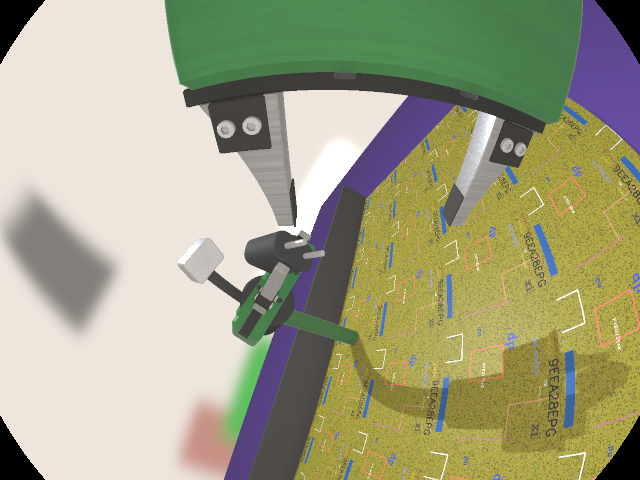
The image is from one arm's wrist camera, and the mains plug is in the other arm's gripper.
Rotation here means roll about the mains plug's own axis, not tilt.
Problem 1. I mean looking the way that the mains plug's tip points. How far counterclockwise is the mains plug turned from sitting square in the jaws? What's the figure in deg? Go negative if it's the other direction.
-23
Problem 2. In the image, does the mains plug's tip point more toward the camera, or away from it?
toward
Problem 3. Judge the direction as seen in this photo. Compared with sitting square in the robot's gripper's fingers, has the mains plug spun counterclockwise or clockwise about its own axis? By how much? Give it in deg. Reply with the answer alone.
counterclockwise, 23°
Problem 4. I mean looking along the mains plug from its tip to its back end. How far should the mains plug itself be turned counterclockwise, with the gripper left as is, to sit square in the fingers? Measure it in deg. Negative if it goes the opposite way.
-23
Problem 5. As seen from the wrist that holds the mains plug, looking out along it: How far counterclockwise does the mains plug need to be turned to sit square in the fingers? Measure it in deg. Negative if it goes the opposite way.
+23
